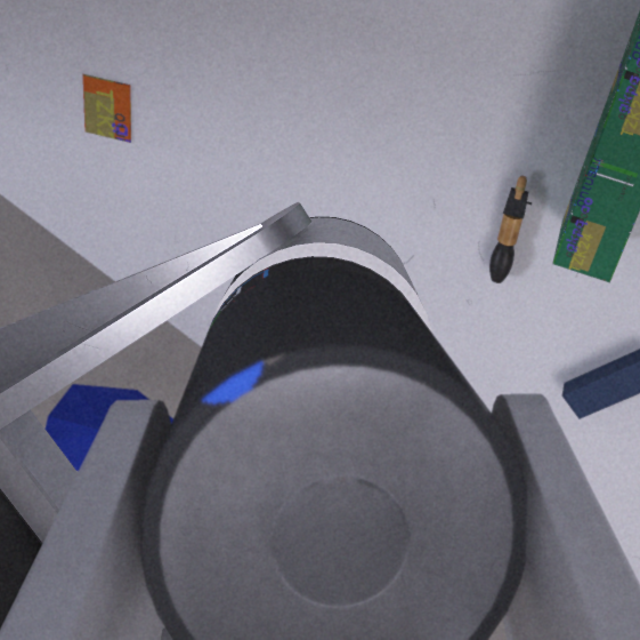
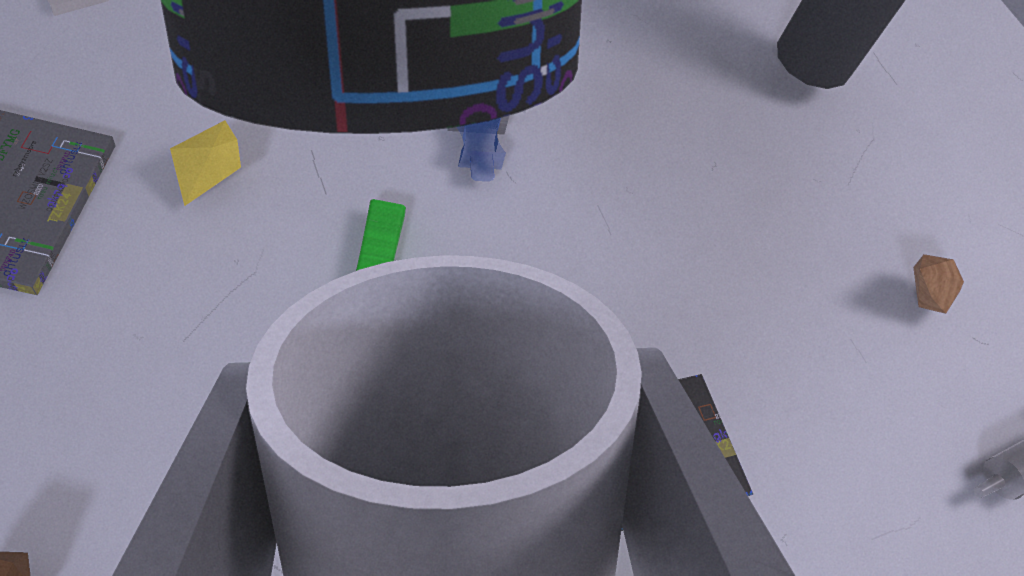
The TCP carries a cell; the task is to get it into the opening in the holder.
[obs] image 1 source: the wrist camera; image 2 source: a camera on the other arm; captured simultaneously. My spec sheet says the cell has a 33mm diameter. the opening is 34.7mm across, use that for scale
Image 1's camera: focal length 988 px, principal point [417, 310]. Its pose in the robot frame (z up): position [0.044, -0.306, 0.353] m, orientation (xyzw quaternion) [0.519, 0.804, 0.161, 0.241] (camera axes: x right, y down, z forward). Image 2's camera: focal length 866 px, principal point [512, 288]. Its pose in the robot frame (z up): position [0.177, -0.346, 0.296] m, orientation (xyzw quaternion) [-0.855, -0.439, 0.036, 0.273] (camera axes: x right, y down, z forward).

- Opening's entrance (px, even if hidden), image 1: [321, 355]
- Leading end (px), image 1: [317, 369]
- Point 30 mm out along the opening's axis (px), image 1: [320, 404]
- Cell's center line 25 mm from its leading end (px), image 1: [324, 418]
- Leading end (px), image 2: [382, 64]
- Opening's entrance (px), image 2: [446, 358]
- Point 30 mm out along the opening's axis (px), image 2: [438, 75]
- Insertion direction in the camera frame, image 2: [-0.02, 0.83, 0.56]
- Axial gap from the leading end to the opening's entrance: 30.1 mm
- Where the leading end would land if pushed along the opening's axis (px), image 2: [401, 345]
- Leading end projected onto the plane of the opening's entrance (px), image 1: [319, 325]
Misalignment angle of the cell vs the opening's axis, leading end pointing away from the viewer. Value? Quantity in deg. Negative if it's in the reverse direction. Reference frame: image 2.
-3
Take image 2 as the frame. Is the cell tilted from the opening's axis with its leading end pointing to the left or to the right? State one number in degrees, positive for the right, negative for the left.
0
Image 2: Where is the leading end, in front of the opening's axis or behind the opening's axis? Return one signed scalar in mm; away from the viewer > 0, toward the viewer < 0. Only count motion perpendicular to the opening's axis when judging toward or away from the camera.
2.7
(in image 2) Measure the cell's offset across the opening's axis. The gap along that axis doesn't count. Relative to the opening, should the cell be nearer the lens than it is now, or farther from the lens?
Nearer
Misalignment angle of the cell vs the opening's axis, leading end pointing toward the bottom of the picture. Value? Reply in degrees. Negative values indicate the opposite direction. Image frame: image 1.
1
